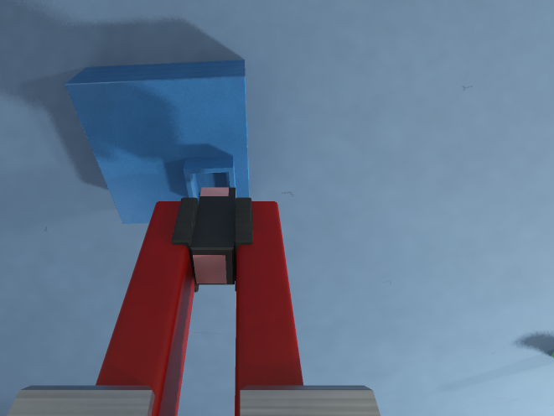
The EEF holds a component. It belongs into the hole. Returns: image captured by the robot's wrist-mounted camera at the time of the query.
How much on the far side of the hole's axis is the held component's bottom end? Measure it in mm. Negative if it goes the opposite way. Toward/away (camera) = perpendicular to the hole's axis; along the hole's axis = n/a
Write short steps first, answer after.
Leading end at (219, 204), hole at (211, 191)
Gap along the axis ≈ 11.3 mm
Pushed straight in, it lands at (221, 184)
Its miss has a component of 8.6 px toward the camera
Scale that way ≈ 1.95 px/mm
Offset = 8.6 / 1.95 = 4.4 mm
So: -4.4
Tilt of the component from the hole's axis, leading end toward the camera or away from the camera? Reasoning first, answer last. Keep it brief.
Leading end at (219, 204)
20 mm back along its center line: (215, 246)
If it were straight, that would be at (215, 249)
The difference has a component of 2.7 px toward the camera
At about 2.13 px/mm, that's 2.7 / 2.13 = 1.3 mm
Its tail end leans asin(1.3 / 20) = 4° that way, so its leading end points away from the camera
So: away
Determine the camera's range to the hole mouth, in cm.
11.8 cm
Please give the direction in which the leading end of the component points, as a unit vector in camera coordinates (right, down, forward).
[0.00, -0.56, 0.83]
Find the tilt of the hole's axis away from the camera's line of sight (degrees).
41
